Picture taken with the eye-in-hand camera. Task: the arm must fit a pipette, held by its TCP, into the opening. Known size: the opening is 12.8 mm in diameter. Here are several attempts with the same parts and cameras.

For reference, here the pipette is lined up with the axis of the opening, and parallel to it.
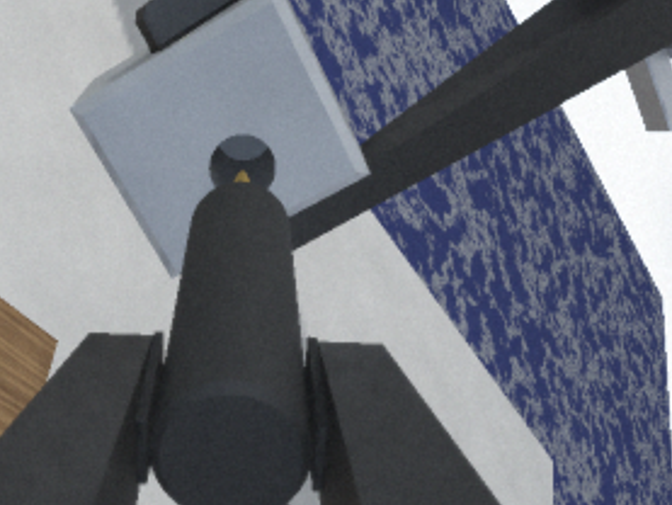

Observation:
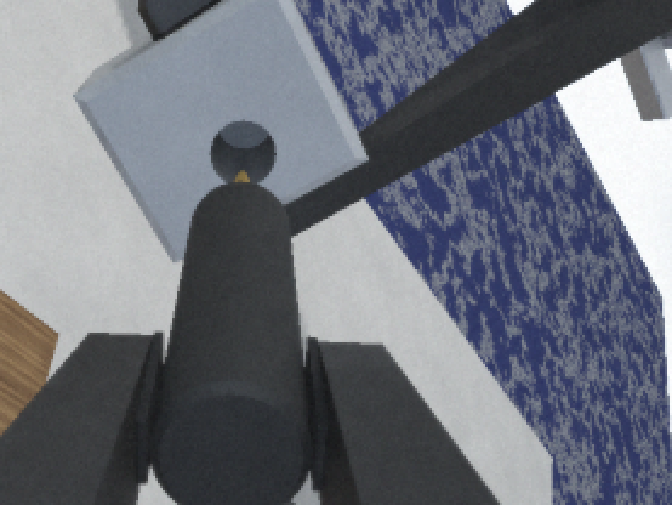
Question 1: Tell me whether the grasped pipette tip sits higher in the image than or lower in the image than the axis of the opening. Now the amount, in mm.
lower, 1.6 mm
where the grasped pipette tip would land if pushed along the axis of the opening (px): (242, 162)

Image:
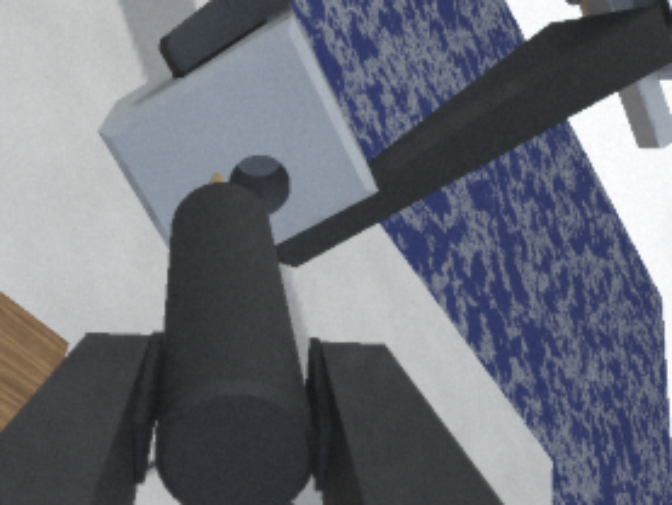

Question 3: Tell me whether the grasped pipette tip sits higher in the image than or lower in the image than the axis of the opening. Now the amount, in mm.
higher, 6.5 mm
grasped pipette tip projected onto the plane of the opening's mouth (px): (220, 154)

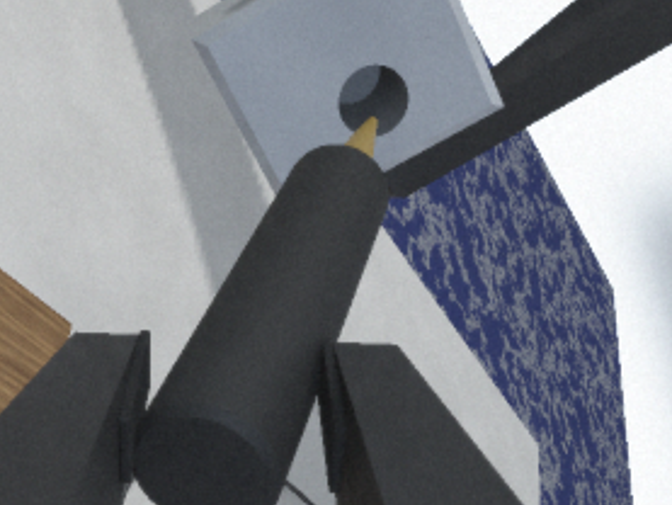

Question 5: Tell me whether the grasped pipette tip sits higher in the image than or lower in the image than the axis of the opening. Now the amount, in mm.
lower, 2.3 mm
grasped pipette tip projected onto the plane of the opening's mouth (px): (366, 114)

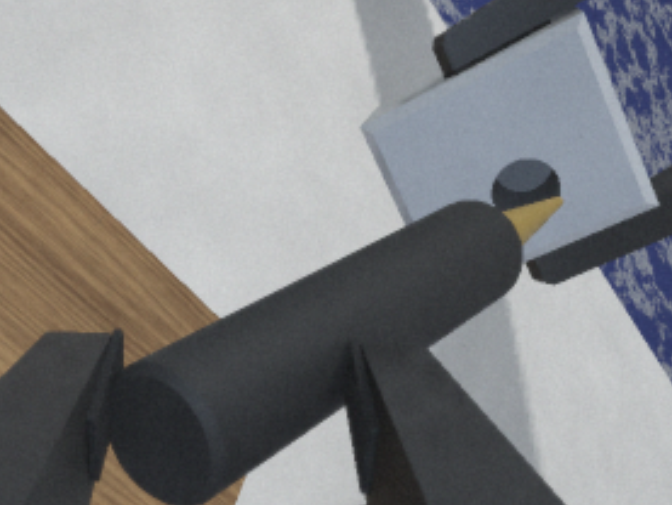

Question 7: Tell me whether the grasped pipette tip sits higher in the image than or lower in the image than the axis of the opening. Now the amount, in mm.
higher, 3.3 mm
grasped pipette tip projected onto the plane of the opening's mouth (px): (552, 175)

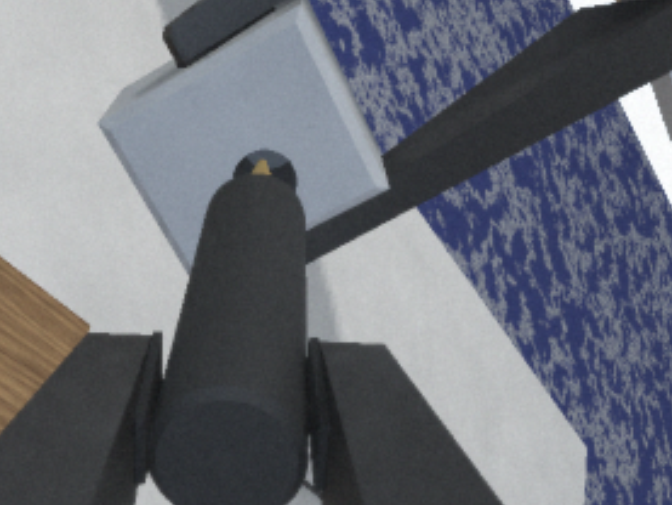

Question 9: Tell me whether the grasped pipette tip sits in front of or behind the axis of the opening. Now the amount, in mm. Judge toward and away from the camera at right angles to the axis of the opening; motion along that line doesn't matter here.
in front, 6.2 mm
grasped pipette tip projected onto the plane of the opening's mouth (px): (263, 150)

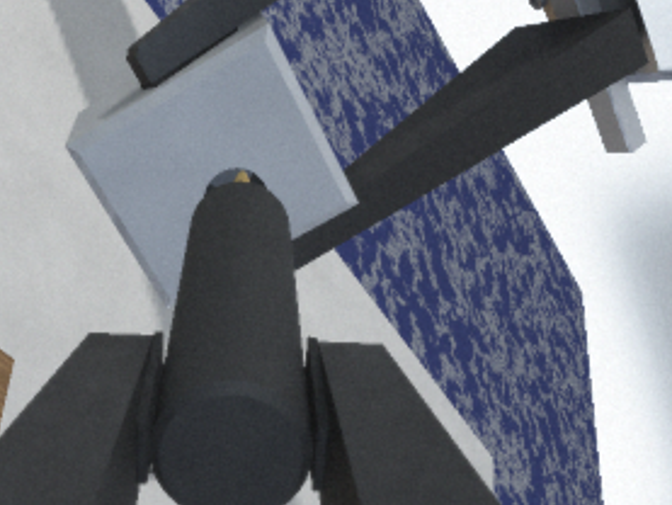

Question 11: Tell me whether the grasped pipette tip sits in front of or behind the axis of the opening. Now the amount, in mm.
in front, 6.5 mm
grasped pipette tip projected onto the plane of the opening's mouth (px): (239, 165)

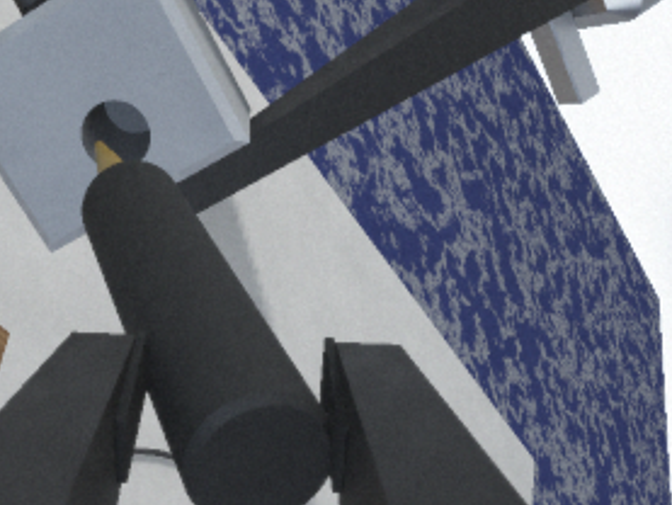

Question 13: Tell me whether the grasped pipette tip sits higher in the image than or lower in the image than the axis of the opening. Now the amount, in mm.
lower, 1.1 mm
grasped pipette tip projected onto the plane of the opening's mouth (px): (101, 142)
